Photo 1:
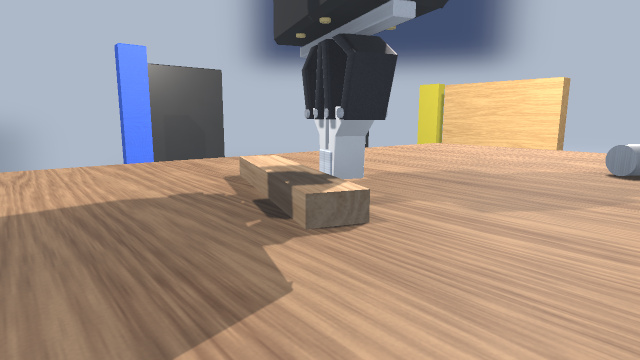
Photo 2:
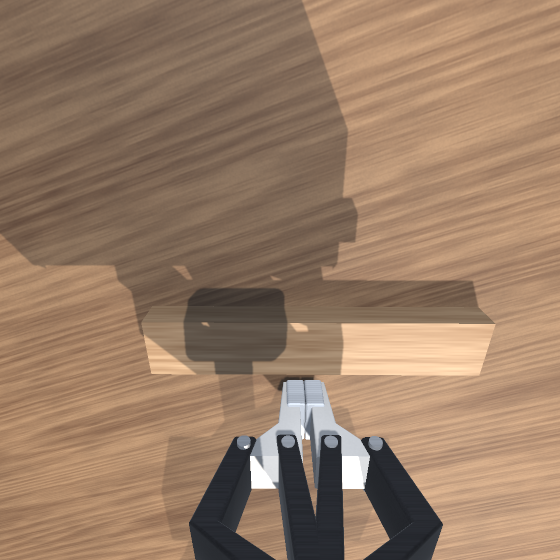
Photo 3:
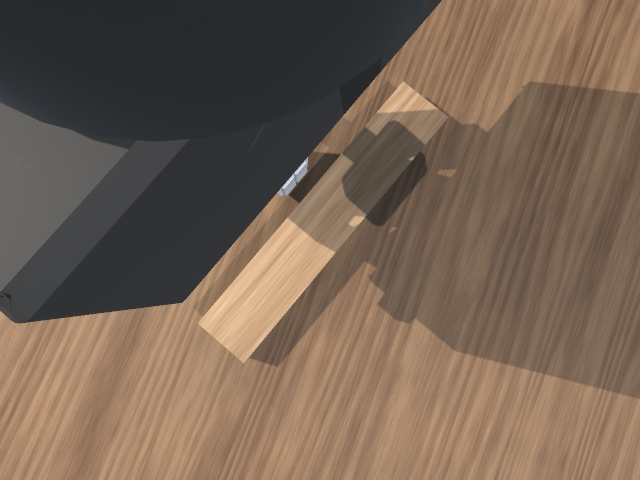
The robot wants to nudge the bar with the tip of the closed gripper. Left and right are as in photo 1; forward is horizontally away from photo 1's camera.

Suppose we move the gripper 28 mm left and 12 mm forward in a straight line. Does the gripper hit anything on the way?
Yes
